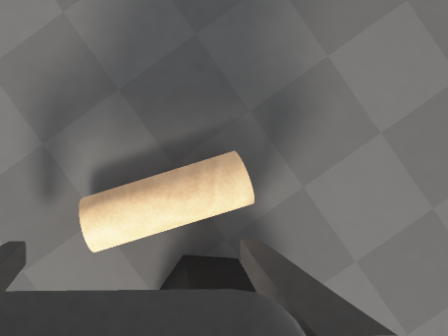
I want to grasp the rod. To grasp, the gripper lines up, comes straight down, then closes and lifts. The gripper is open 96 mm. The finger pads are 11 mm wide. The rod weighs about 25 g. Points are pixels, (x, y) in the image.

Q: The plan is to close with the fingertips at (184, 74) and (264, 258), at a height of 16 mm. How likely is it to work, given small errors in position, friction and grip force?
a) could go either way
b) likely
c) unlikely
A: a
